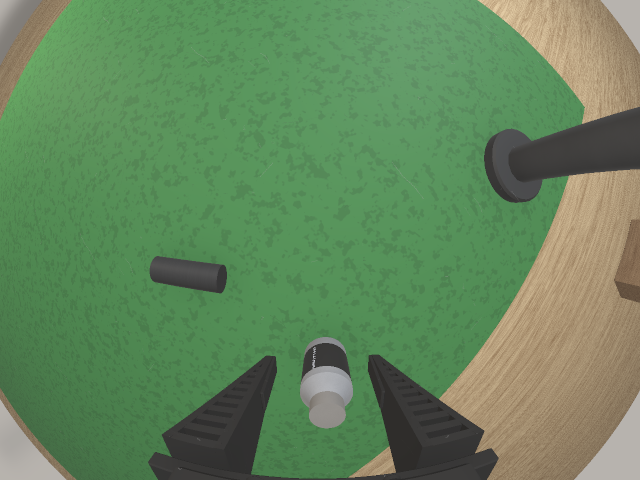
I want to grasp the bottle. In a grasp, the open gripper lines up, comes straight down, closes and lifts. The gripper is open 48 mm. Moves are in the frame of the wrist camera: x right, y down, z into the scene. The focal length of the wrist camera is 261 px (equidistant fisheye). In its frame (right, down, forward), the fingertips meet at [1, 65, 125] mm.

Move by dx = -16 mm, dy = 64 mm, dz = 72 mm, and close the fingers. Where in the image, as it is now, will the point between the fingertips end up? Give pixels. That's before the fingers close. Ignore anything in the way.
[302, 391]

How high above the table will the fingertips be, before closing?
71 mm

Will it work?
No.
